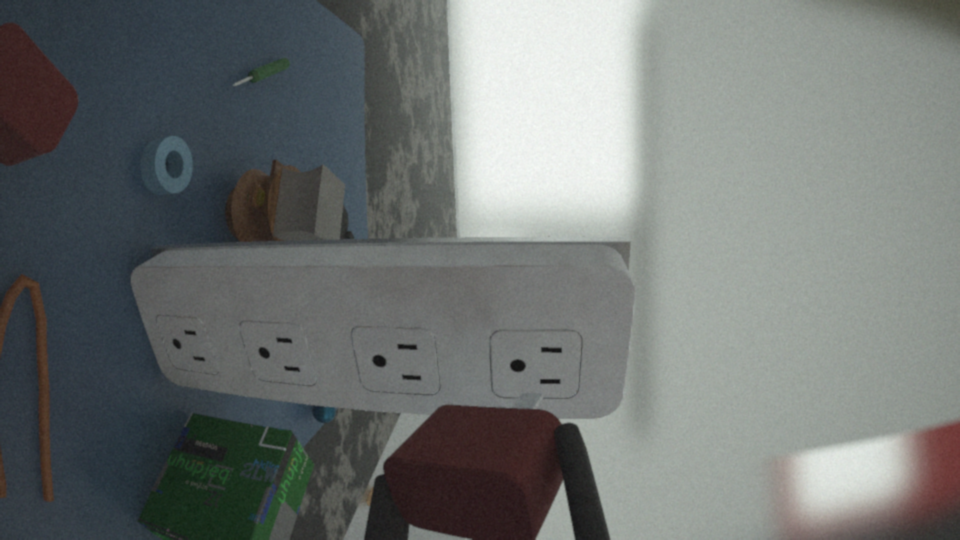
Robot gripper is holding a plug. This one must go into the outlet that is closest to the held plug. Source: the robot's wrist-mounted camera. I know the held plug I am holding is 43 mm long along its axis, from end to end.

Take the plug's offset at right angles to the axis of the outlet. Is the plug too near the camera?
No
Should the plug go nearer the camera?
Yes
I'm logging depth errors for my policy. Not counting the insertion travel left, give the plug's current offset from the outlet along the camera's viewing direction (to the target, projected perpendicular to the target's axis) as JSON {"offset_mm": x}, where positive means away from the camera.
{"offset_mm": 3.1}
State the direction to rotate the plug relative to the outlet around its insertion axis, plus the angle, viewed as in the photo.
clockwise, 10.5°
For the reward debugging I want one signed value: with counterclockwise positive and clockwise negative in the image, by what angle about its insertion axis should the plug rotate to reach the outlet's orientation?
-10.5°
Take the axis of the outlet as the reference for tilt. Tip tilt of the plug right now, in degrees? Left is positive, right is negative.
-17.7°
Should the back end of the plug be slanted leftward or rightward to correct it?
It should be slanted rightward.
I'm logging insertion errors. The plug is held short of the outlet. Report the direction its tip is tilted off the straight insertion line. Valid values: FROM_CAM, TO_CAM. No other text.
FROM_CAM
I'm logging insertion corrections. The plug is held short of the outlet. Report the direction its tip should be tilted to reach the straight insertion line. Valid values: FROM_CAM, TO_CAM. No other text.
TO_CAM
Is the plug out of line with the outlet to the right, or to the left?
left
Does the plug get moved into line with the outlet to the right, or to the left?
right
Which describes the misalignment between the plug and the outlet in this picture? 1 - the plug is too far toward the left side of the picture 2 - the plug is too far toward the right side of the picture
1
